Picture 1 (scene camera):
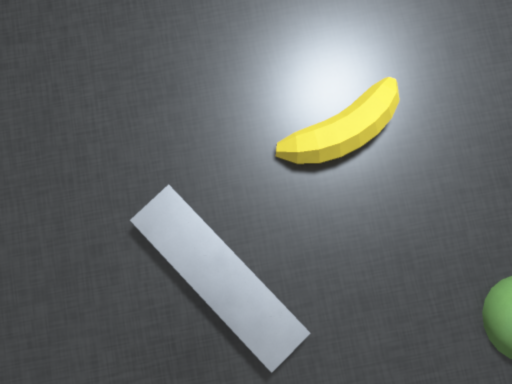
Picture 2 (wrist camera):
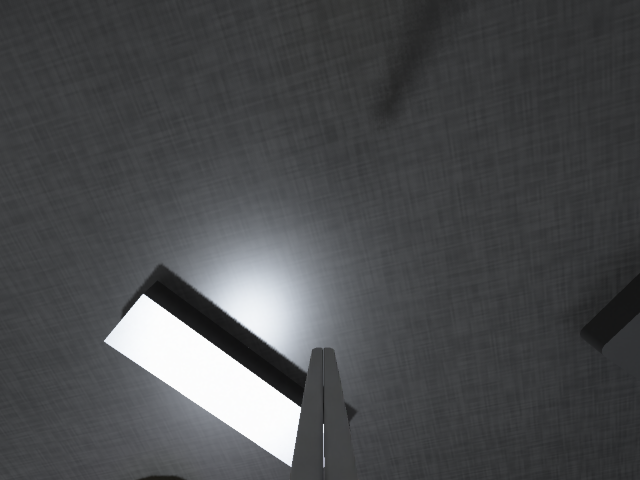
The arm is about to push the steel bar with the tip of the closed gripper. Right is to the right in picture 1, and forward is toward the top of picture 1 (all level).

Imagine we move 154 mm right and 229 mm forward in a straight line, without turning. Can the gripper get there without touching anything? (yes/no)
yes
